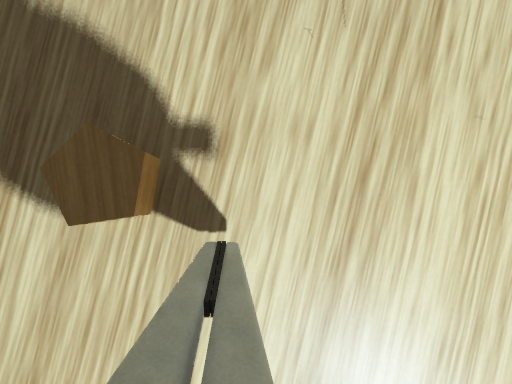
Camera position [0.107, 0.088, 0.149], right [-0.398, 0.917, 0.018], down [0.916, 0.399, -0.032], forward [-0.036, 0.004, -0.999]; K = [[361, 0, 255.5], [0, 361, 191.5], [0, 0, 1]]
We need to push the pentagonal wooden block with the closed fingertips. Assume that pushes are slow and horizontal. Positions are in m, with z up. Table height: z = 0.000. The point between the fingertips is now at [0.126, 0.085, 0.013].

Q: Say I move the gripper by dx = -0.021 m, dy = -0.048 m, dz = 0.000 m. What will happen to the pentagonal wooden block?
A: It slides, and turns counterclockwise by about 35° (seen from above).
